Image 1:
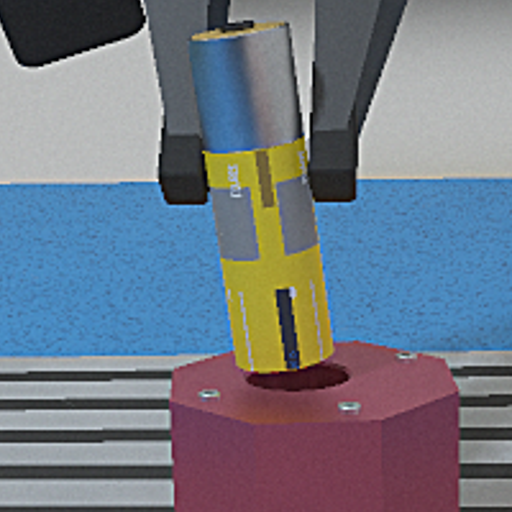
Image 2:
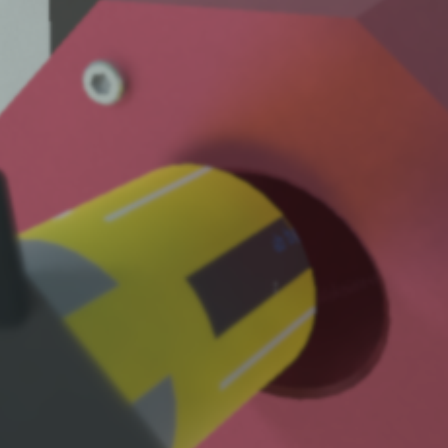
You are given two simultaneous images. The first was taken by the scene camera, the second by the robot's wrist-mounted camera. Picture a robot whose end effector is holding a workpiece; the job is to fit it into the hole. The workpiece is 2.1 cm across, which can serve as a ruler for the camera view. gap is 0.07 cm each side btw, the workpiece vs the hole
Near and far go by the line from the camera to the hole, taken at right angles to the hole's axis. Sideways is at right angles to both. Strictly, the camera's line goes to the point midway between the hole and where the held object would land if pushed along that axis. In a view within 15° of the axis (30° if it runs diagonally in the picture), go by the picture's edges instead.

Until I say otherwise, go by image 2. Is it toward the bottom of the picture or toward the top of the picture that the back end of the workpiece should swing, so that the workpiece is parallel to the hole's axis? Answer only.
down
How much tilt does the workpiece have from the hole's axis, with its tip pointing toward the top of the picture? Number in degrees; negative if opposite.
-5
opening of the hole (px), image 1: (297, 375)
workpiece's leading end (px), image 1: (285, 357)
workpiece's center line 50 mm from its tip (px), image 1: (251, 127)
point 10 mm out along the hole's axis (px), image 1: (296, 330)
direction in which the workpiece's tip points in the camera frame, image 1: [0.16, 0.95, 0.25]
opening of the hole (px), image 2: (259, 284)
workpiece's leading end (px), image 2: (205, 272)
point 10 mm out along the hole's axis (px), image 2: (211, 331)
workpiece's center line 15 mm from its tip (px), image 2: (119, 328)
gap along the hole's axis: 4.8 mm
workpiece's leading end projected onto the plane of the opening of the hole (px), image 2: (228, 251)
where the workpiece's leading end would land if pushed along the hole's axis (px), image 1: (285, 379)
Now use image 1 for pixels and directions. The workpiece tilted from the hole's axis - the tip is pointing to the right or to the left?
right
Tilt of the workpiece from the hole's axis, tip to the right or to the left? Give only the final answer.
right
